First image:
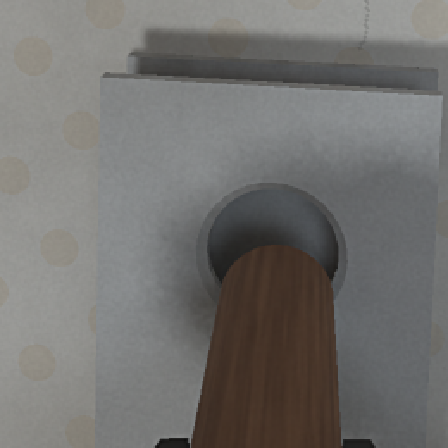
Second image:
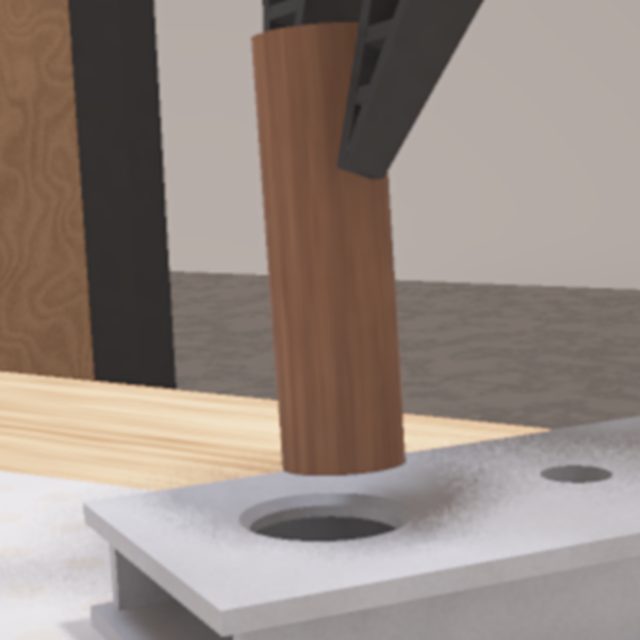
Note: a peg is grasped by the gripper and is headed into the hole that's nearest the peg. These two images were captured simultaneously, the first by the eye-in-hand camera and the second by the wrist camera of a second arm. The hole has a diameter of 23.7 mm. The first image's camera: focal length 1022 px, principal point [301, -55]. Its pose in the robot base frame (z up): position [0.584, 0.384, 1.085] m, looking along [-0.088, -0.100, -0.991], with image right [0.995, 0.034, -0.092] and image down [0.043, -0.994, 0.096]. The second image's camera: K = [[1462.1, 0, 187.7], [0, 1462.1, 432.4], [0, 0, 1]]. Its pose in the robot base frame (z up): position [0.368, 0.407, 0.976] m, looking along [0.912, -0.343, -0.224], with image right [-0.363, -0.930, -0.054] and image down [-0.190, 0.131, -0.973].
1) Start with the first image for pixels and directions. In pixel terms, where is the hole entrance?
[271, 256]
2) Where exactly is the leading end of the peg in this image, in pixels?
[276, 299]
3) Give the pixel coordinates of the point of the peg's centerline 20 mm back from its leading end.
[272, 359]
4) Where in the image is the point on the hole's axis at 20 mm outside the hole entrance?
[255, 307]
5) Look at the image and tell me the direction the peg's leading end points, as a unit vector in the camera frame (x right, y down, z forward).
[0.01, -0.10, 0.99]
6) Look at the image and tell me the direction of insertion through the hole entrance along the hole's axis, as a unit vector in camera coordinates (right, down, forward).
[0.09, -0.10, 0.99]
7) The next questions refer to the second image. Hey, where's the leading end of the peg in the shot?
[343, 464]
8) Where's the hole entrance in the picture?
[325, 516]
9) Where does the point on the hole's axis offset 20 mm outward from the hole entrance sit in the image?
[320, 389]
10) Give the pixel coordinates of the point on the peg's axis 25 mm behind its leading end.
[333, 305]
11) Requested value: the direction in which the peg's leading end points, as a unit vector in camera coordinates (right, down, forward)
[0.08, 0.99, 0.14]
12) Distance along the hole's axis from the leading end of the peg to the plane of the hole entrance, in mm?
7.2 mm
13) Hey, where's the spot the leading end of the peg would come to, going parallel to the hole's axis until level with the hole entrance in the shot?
[345, 508]
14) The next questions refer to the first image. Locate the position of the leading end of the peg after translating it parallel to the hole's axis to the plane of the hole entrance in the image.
[281, 281]
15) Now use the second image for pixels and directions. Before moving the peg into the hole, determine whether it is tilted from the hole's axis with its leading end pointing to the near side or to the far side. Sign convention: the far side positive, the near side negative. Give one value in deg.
-4.5
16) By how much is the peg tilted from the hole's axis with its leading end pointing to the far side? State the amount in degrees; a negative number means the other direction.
-4.5
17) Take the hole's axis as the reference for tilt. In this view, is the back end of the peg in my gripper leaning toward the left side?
Yes
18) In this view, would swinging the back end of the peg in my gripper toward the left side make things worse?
Yes
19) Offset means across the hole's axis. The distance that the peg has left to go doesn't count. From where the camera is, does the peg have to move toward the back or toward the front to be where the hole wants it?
front
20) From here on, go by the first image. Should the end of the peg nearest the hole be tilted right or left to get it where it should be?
right
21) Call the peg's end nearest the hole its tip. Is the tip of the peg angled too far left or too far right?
Too far left
